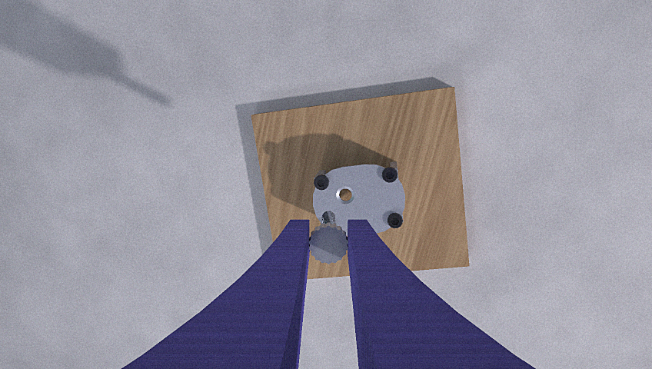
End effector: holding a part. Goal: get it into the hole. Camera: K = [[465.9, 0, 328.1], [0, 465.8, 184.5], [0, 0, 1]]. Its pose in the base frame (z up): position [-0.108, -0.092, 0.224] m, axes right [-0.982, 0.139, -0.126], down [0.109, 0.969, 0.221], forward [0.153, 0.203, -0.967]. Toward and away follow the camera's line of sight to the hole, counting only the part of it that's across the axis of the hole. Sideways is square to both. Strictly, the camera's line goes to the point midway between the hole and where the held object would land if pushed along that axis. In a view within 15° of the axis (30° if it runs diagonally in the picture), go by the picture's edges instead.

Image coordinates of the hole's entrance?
[345, 195]

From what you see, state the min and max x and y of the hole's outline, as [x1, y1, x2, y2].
[338, 188, 351, 201]

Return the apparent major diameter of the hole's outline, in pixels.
13 px

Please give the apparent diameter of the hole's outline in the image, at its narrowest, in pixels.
12 px

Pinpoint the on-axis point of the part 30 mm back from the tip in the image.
[328, 245]

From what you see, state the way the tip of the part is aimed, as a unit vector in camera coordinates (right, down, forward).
[0.00, -0.21, 0.98]

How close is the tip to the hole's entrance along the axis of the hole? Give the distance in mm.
Hard to tell when looking along the axis: probably 25 to 46 mm. A side view would settle it.

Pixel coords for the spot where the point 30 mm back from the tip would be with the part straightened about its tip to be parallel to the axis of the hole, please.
[315, 245]

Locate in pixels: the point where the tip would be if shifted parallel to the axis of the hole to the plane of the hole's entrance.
[339, 193]

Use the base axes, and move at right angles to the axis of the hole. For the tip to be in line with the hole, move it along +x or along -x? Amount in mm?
-x, 2.6 mm

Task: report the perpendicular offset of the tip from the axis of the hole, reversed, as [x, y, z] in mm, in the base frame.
[-2.6, 1.3, 0.0]

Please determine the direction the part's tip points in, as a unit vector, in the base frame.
[0.13, -0.01, -0.99]

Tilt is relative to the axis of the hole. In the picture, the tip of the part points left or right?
left

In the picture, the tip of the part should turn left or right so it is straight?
right

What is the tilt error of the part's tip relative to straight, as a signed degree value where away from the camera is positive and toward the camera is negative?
+3°

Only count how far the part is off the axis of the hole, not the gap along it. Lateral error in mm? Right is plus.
-2.9 mm

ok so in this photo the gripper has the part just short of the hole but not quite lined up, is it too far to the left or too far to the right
too far to the left

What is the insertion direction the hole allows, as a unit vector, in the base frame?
[0.00, 0.00, -1.00]
